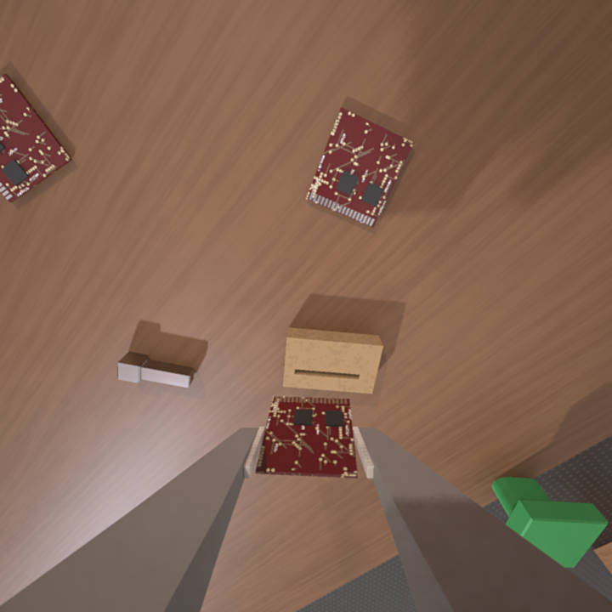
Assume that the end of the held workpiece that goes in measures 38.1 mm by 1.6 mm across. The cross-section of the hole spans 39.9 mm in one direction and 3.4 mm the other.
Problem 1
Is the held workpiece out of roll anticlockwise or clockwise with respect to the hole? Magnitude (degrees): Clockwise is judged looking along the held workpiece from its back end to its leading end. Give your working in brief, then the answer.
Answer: Across its leading end, its midline runs from (273, 397) to (349, 399)
Matched to the hole, that would run from (273, 394) to (348, 402)
So it's rolled about 6° anticlockwise
Answer: 6 degrees anticlockwise
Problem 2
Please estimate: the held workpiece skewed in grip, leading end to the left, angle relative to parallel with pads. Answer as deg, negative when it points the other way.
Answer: -3
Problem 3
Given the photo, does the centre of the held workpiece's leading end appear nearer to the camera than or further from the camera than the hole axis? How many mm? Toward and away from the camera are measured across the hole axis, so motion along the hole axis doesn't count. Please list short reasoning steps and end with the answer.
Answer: Leading end at (311, 398), hole at (327, 374)
Gap along the axis ≈ 32.9 mm
Pushed straight in, it lands at (310, 361)
Its miss has a component of 13.9 px nearer to the camera
Scale that way ≈ 1.38 px/mm
Offset = 13.9 / 1.38 = 10.1 mm
Answer: 10.1 mm nearer
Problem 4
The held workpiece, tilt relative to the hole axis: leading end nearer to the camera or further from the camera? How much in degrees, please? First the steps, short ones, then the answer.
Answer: If it were straight, the held workpiece would be seen about 41° from end-on
It's seen about 40° from end-on
Its back end leans 41 - 40 = 1° nearer to the camera, so its leading end points further from the camera
Answer: 1 degree further
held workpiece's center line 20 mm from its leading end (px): (309, 429)
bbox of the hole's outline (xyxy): [294, 369, 360, 379]
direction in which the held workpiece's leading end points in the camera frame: [0.05, -0.40, 0.92]
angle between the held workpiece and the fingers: 24 degrees
